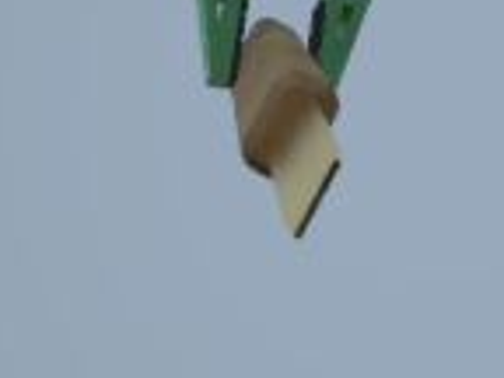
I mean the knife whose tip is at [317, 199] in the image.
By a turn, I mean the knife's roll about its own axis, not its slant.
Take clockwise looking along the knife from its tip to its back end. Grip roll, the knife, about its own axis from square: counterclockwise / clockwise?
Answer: clockwise
